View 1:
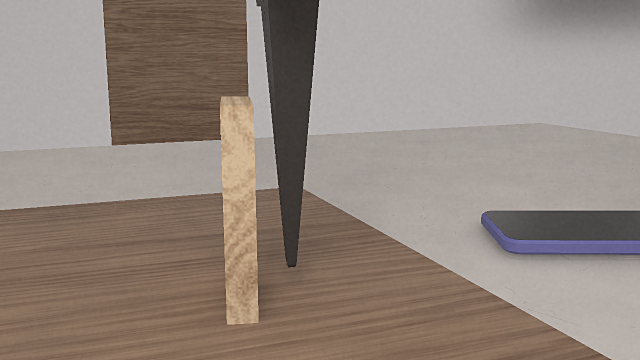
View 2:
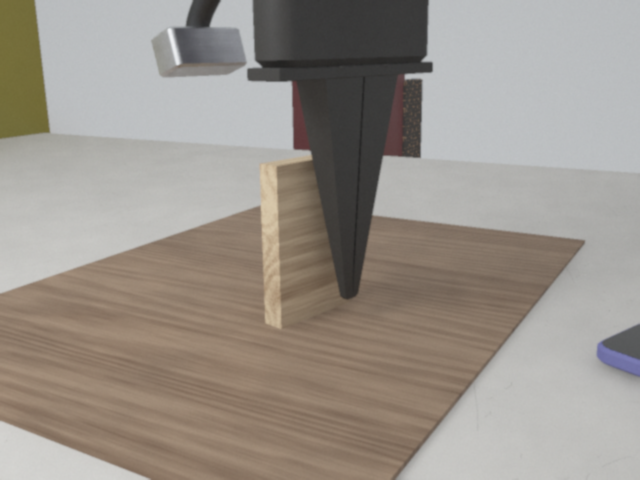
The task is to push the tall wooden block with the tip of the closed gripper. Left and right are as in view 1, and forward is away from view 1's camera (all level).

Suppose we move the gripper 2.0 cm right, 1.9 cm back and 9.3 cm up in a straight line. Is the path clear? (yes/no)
yes
